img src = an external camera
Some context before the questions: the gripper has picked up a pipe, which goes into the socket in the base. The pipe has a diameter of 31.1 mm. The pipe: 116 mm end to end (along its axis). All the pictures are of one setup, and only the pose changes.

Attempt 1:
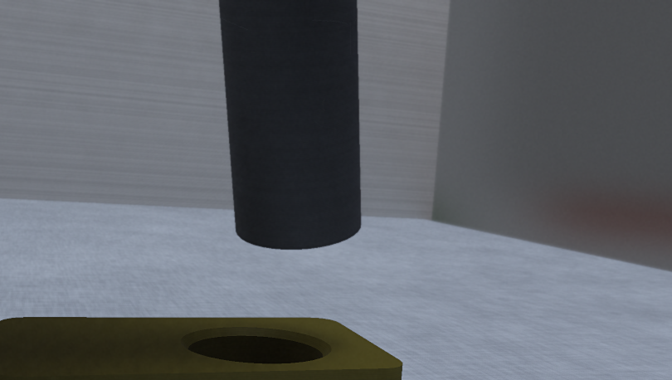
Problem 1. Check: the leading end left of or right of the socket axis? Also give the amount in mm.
right, 8.2 mm

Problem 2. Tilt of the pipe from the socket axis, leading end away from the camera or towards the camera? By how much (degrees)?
away, 16°

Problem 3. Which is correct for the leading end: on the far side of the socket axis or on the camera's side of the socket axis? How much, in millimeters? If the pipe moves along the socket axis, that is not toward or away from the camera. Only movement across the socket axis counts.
far side, 1.5 mm

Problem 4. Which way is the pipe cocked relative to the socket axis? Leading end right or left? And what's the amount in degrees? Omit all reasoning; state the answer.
right, 7°
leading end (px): (298, 225)
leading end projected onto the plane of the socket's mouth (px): (289, 344)
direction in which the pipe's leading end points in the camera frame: [0.03, 0.94, 0.33]

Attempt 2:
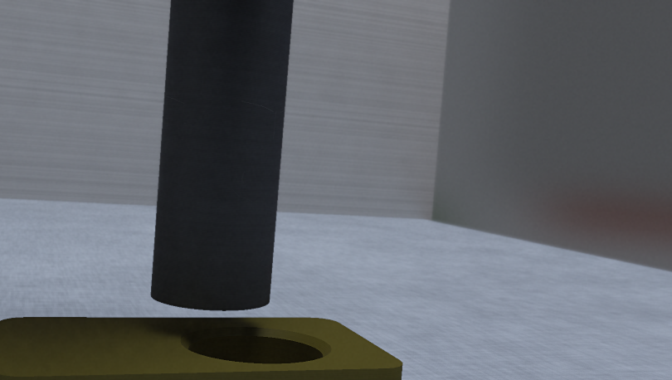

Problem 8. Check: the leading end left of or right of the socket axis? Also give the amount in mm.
left, 12.5 mm

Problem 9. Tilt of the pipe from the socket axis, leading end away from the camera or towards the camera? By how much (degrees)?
away, 1°

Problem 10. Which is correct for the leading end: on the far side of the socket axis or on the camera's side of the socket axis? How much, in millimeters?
far side, 15.5 mm

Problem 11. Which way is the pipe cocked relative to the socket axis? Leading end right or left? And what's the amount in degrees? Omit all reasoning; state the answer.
0°
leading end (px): (210, 297)
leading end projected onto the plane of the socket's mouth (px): (208, 327)
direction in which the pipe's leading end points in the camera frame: [-0.08, 0.99, 0.07]

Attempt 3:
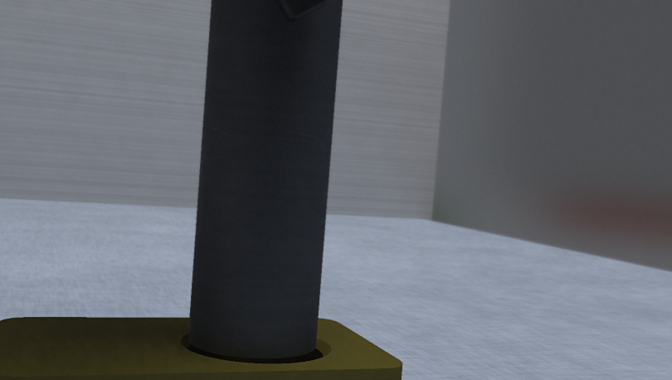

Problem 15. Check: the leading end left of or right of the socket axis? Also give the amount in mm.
left, 1.1 mm

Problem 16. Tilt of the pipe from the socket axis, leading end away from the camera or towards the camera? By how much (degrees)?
0°

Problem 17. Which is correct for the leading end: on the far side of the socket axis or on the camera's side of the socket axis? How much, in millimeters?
camera's side, 2.2 mm

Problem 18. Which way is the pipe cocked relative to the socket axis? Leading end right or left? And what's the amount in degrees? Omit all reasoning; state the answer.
0°
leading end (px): (252, 342)
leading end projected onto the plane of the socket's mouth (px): (252, 345)
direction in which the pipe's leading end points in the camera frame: [-0.08, 1.00, 0.05]

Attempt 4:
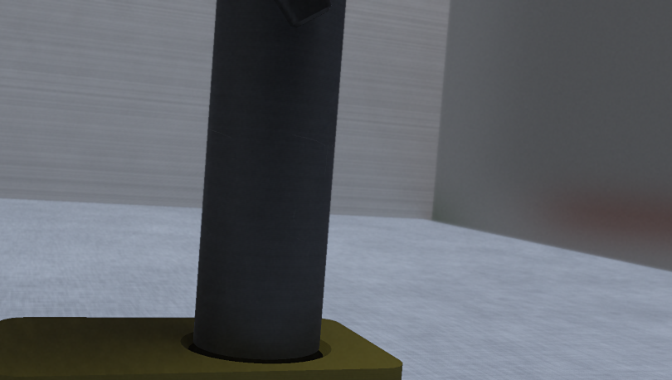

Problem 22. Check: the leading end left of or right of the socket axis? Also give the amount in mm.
0.0 mm

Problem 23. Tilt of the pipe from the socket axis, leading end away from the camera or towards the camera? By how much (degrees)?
0°

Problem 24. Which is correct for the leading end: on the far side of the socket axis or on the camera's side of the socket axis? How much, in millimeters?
0.0 mm

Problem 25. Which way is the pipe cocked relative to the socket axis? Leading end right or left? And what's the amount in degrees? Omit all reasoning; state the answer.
0°
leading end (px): (256, 343)
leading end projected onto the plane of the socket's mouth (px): (256, 343)
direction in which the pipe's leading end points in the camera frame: [-0.08, 1.00, 0.05]
